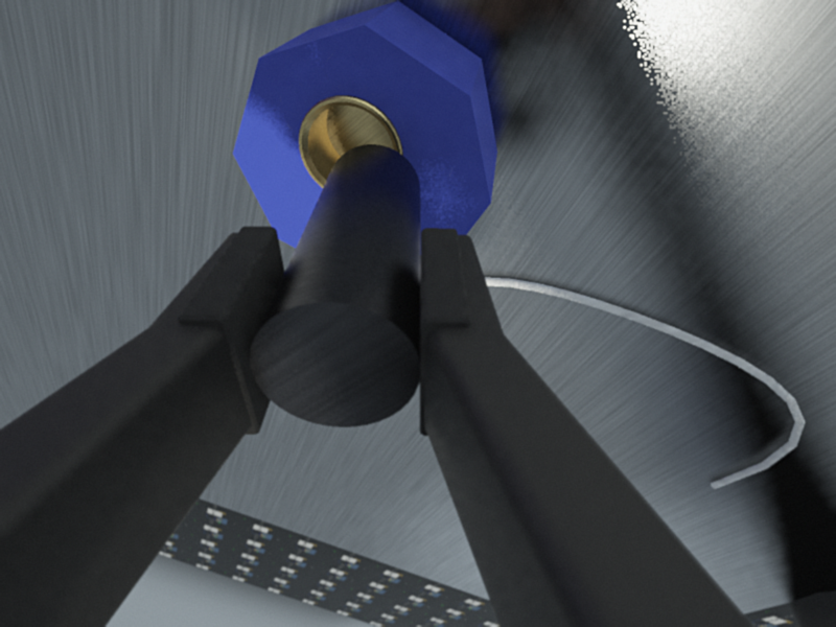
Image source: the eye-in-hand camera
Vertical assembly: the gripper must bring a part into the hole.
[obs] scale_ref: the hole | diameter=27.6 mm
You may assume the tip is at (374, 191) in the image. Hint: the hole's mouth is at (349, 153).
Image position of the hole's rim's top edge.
(344, 107)
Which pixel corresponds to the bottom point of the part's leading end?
(376, 233)
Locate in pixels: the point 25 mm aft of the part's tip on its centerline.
(366, 228)
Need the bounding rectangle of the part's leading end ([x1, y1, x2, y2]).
[328, 144, 420, 233]
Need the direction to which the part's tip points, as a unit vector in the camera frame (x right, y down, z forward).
[0.00, -0.59, 0.81]
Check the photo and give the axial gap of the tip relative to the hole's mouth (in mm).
10.9
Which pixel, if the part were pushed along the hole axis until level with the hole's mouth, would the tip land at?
(383, 175)
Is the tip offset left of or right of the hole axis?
right
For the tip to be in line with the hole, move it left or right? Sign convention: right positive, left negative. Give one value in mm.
-10.3
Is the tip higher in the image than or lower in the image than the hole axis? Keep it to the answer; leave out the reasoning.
lower
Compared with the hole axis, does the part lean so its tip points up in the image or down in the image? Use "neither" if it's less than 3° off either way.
down
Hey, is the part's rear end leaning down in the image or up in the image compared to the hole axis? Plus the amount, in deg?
5.3° up
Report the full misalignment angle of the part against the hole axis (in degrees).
11.2
